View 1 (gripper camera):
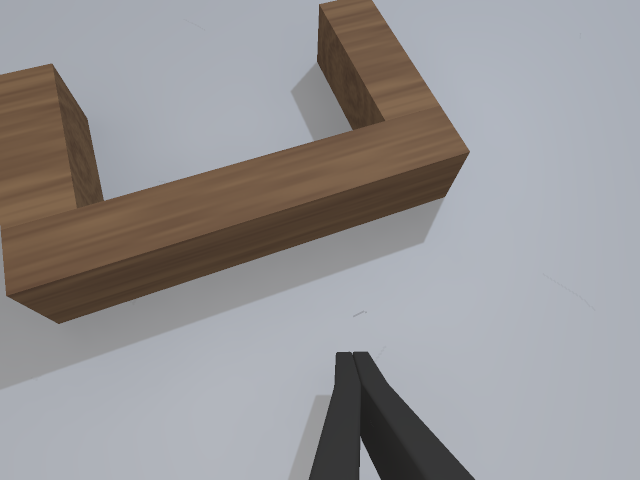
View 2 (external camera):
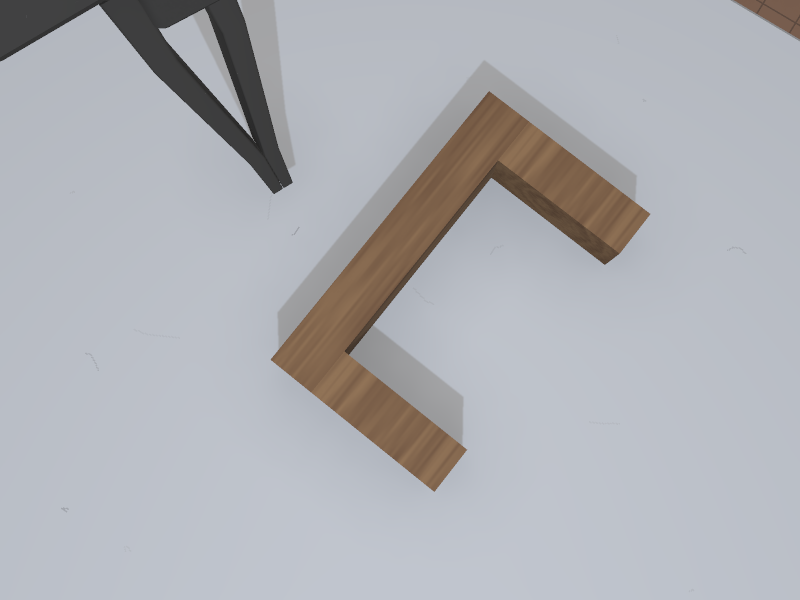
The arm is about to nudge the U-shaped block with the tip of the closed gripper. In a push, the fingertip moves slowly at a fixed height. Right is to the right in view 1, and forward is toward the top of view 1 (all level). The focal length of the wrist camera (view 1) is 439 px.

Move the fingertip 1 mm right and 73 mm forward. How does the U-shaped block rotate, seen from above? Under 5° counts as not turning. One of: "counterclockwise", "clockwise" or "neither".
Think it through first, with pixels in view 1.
The push goes from (352, 377) to (348, 169).
In view 1, it goes mostly up.
The center of mass is at (239, 165). Projected to the push's height, it's at (240, 173).
The push's line passes right of the center of mass.
Pushing up, right of the center of mass, turns it counterclockwise.
Answer: counterclockwise

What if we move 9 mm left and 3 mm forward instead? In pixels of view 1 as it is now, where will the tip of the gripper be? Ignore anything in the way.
(321, 365)

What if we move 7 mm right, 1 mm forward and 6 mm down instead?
(373, 377)
